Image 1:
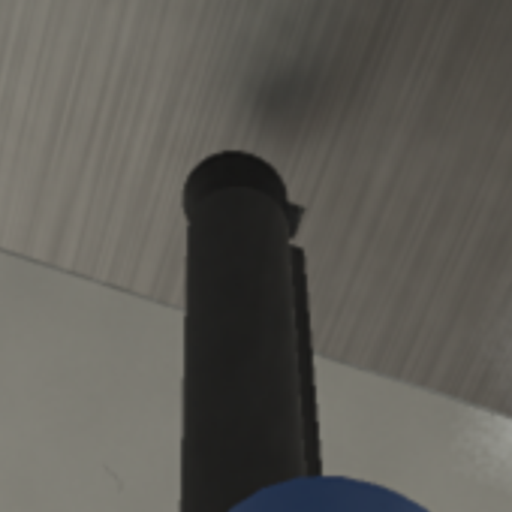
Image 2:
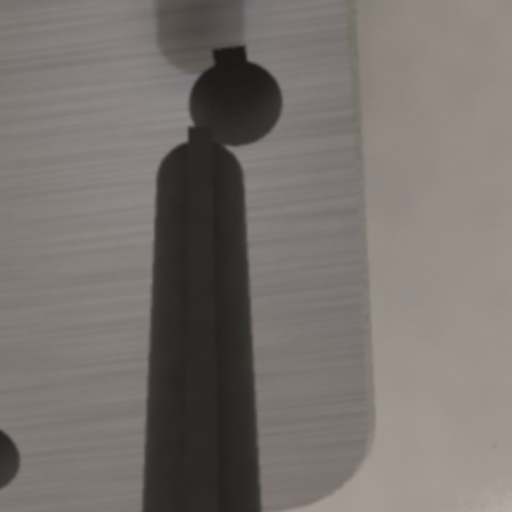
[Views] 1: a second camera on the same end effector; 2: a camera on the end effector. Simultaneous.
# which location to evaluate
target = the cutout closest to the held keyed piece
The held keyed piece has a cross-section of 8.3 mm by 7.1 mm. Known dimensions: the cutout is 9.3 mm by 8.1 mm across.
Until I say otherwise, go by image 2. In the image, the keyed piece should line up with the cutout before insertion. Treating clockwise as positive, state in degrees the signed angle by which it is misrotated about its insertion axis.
+7°
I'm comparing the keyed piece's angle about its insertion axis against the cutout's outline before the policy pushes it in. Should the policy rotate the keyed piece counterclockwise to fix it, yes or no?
Yes.
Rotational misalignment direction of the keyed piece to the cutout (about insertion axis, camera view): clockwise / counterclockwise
clockwise
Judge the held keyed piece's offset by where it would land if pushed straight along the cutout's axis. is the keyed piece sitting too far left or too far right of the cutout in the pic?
too far left
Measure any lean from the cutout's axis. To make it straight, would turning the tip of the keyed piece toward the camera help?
Yes
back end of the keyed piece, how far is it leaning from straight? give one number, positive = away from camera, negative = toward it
-6°
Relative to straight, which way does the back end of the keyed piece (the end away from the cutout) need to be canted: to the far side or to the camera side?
Far side
